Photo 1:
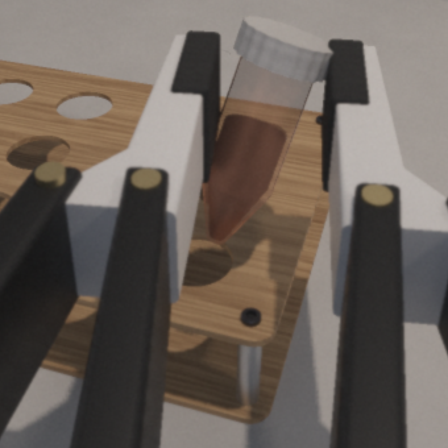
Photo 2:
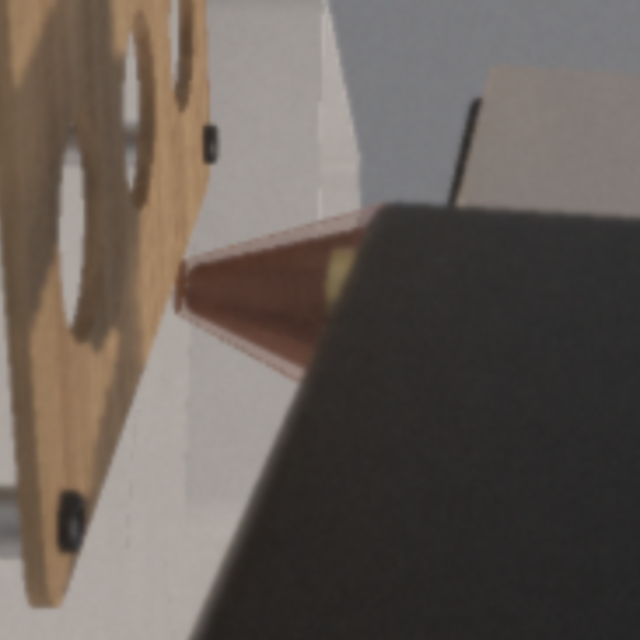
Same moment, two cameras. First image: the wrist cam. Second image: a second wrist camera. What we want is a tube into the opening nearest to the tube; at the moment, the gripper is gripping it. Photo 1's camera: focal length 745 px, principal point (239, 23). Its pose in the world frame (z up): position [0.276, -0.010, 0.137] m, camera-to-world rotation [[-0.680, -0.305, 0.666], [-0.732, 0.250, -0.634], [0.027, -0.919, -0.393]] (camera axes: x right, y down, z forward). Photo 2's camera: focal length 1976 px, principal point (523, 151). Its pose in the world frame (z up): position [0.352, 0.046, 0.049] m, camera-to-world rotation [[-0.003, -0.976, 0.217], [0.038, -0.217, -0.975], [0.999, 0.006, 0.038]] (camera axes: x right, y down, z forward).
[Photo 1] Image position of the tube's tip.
(215, 239)
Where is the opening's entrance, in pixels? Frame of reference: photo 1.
(195, 259)
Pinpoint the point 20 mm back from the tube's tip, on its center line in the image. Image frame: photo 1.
(245, 157)
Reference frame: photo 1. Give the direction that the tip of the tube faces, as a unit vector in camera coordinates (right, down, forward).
[-0.32, 0.93, 0.19]
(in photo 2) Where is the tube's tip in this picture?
(180, 287)
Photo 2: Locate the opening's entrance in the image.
(83, 225)
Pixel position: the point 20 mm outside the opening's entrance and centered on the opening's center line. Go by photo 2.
(362, 226)
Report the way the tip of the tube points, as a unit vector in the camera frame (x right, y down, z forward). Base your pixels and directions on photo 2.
[-0.92, -0.14, -0.36]
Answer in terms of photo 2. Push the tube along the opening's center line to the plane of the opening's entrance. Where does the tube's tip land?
(86, 286)
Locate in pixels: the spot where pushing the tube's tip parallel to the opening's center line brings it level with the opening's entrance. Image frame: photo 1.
(215, 264)
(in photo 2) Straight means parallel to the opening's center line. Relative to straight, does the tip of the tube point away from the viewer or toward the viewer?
toward
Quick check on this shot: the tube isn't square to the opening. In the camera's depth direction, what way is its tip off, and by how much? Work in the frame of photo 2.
Toward the camera, 19°
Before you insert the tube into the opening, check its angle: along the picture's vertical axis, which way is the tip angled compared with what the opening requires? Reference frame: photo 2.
Up
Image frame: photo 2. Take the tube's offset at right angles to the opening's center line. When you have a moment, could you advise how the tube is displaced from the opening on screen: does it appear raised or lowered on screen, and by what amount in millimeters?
Lowered, 4.4 mm
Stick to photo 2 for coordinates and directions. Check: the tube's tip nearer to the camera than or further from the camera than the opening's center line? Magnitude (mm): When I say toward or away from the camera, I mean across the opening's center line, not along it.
1.7 mm further
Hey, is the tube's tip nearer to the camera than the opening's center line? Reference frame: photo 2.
no
